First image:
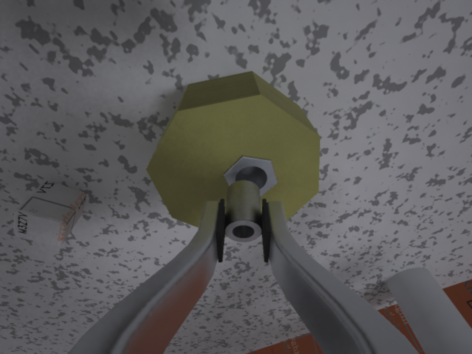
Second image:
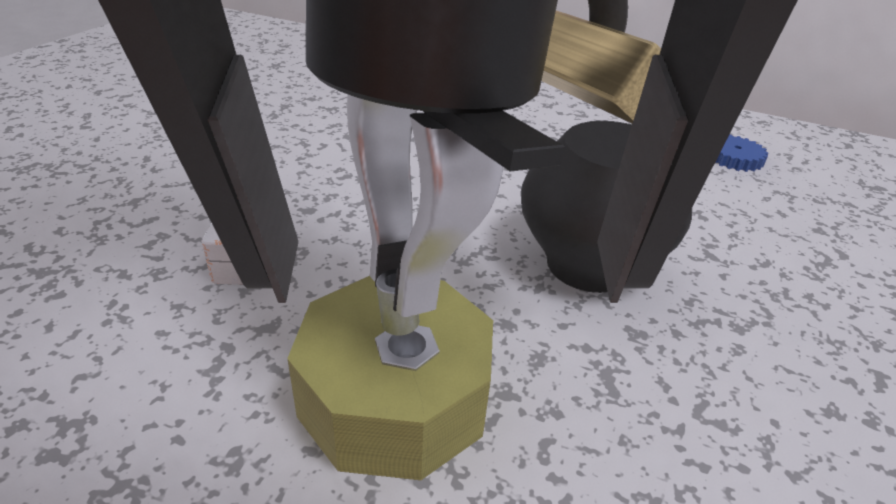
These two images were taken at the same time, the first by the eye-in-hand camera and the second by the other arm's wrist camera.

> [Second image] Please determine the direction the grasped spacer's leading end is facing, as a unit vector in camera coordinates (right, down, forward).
[0.04, 0.81, 0.59]
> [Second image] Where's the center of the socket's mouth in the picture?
(407, 343)
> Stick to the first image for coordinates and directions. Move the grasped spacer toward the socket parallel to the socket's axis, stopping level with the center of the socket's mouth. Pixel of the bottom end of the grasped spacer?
(242, 181)
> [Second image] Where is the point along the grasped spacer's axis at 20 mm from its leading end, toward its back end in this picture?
(396, 284)
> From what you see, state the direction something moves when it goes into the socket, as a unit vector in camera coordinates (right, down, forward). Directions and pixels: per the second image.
[-0.05, 0.80, 0.60]
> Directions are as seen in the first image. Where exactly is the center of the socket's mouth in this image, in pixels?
(251, 179)
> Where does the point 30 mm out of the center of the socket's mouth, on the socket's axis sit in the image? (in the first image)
(258, 225)
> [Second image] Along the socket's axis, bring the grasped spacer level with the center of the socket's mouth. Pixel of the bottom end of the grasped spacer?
(400, 337)
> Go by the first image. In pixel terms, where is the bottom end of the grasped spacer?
(243, 192)
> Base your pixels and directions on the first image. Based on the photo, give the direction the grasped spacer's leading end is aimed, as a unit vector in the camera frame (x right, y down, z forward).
[0.00, -0.67, 0.75]
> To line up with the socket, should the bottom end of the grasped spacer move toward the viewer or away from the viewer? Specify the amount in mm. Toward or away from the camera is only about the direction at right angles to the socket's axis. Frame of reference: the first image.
Toward, 0.3 mm
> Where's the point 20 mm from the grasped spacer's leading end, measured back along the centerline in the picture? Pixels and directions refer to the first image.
(243, 227)
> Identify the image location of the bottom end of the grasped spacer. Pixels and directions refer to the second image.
(400, 322)
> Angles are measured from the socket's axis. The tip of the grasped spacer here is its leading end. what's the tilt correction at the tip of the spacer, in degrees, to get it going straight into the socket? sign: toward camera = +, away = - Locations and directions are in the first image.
-4°
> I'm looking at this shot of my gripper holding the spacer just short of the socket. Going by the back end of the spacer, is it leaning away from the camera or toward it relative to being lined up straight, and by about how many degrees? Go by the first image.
Away from the camera, 4°
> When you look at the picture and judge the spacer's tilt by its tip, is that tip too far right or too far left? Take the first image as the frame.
The tip is too far right.
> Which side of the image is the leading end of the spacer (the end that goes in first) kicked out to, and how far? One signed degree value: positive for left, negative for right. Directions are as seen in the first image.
-4°
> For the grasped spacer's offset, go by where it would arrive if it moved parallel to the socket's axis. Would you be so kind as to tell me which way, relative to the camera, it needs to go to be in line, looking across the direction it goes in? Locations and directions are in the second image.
Toward the camera
